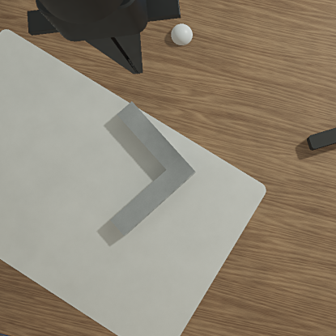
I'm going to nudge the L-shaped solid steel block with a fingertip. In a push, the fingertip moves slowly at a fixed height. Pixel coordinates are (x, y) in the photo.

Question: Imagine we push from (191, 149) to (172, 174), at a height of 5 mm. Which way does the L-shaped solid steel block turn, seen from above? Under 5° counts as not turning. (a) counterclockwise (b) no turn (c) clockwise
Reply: c

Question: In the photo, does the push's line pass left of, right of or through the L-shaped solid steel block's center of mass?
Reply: Right of it

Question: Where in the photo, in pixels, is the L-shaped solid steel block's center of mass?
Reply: (152, 168)

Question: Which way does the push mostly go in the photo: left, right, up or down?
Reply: down
